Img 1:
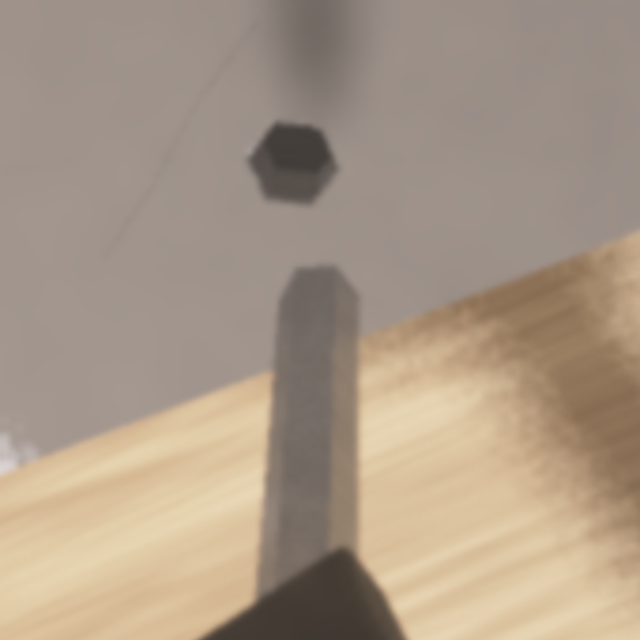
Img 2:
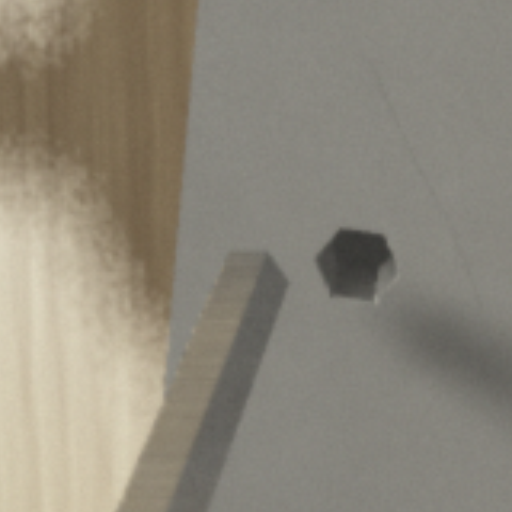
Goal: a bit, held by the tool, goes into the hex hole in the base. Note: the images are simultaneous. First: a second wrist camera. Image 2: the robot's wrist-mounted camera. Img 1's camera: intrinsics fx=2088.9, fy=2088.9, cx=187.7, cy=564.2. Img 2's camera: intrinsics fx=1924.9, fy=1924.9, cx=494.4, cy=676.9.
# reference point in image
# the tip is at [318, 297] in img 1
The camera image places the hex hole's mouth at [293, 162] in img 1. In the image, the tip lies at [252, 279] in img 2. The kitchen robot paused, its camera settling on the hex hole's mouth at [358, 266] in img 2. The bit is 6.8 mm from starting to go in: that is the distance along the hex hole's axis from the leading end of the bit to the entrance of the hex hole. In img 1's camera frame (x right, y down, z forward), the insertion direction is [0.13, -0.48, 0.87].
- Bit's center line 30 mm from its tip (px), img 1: [309, 530]
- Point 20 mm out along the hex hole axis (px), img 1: [262, 273]
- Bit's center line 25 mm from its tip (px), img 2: [181, 460]
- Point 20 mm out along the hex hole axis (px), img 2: [338, 388]
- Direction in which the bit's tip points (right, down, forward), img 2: [0.07, -0.59, 0.80]
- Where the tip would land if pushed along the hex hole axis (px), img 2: [262, 242]
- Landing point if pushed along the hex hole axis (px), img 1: [326, 259]

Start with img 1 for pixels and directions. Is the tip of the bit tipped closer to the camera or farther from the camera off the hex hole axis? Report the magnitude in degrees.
Closer, 1°

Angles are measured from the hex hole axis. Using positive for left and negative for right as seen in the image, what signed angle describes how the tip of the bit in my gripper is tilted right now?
4°

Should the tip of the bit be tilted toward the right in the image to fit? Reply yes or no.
yes

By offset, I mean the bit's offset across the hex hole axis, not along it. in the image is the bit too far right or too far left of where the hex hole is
too far right

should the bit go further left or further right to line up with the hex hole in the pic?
further left

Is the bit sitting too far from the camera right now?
Yes

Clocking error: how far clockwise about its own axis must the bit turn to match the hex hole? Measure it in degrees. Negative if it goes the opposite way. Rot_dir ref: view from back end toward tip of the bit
+11

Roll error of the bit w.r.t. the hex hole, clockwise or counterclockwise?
Counterclockwise
